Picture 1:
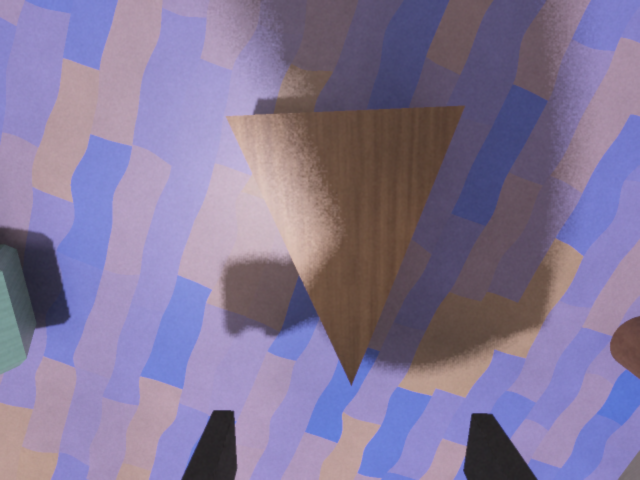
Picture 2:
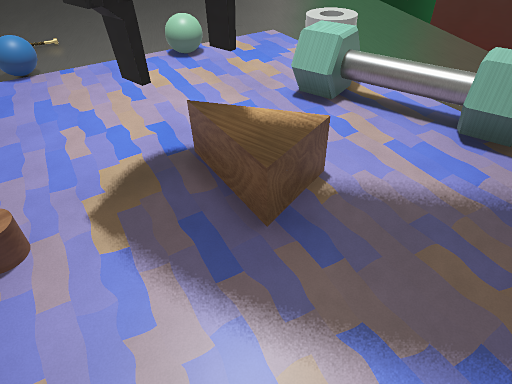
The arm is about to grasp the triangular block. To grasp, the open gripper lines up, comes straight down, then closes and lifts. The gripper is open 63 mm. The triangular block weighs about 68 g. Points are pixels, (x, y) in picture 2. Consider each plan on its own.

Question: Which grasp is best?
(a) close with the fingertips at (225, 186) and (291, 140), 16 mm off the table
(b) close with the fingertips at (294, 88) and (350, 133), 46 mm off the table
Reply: (a)
